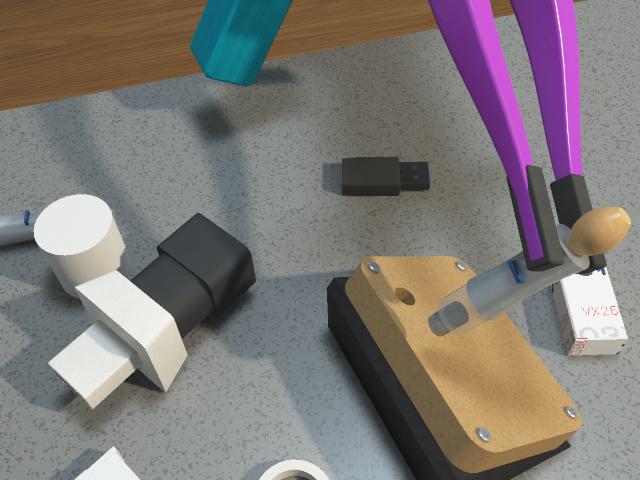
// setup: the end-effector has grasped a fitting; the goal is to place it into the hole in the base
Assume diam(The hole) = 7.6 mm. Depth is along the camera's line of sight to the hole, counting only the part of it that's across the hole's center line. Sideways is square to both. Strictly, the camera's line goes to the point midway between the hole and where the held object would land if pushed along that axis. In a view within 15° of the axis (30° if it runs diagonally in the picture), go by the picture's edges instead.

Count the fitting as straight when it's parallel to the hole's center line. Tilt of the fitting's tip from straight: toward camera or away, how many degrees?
Away, 2°
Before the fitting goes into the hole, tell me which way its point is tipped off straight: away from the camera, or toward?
Away
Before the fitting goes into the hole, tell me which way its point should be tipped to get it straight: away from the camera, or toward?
Toward
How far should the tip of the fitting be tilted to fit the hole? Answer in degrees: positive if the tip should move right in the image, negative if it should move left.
+16°
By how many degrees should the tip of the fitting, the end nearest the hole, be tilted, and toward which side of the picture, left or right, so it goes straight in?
16° to the right
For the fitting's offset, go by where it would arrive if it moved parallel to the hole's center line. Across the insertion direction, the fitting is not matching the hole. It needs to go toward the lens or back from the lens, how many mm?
Back from the lens, 22 mm.
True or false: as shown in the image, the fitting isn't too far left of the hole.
True
